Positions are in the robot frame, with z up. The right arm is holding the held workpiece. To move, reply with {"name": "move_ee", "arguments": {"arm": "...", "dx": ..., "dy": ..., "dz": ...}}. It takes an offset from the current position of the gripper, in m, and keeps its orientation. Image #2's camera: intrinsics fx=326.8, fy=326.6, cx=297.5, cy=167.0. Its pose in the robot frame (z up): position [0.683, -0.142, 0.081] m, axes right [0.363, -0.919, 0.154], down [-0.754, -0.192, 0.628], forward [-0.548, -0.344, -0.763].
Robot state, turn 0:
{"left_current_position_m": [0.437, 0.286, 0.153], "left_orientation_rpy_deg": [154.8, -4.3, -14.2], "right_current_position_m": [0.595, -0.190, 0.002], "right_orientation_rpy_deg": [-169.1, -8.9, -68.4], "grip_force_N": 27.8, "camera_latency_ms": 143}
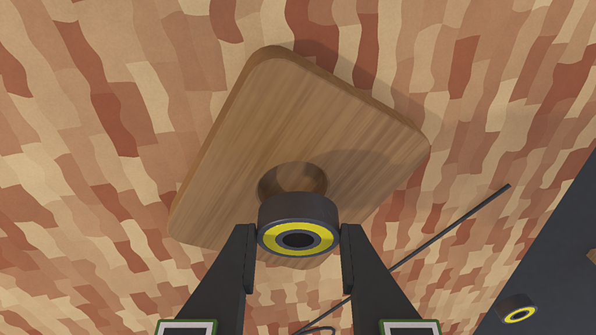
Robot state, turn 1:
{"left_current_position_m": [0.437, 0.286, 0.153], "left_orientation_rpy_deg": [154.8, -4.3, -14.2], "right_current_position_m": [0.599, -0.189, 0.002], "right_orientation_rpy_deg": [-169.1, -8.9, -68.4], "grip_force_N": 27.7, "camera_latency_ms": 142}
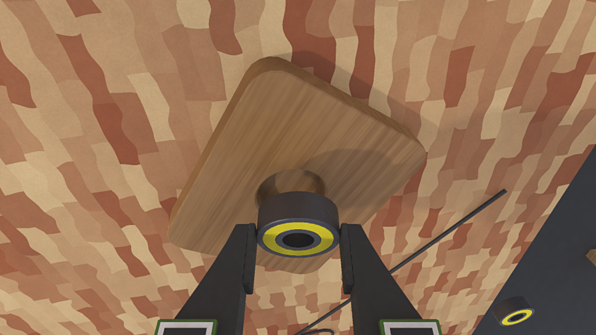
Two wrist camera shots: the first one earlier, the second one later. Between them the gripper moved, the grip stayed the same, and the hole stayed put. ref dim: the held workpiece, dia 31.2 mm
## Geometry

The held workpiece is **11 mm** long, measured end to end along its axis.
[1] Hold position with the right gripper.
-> {"name": "move_ee", "arguments": {"arm": "right", "dx": 0.000, "dy": 0.000, "dz": 0.000}}
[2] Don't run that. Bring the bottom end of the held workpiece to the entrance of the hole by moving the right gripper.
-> {"name": "move_ee", "arguments": {"arm": "right", "dx": -0.008, "dy": -0.003, "dz": -0.018}}
